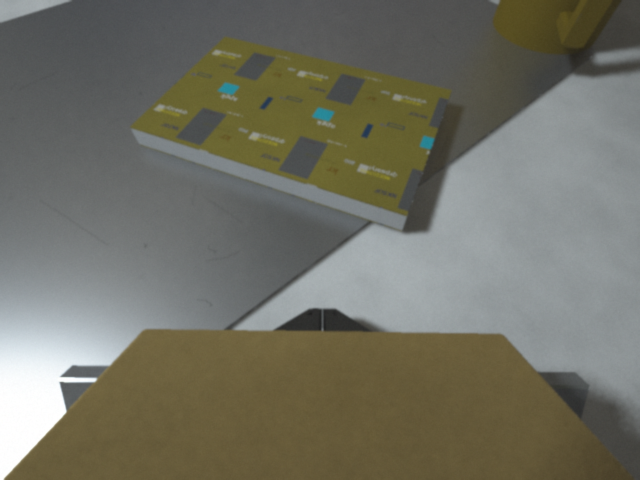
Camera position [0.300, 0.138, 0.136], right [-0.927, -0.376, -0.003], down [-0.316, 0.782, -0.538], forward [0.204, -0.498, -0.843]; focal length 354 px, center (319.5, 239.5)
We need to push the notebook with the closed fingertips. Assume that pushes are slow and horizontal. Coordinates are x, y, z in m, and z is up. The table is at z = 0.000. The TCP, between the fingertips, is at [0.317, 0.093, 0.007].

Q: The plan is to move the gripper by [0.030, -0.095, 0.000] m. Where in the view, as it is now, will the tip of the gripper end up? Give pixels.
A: [337, 137]

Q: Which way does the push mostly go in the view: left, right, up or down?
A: up

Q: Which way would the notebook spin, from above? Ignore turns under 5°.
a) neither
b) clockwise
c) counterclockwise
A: c
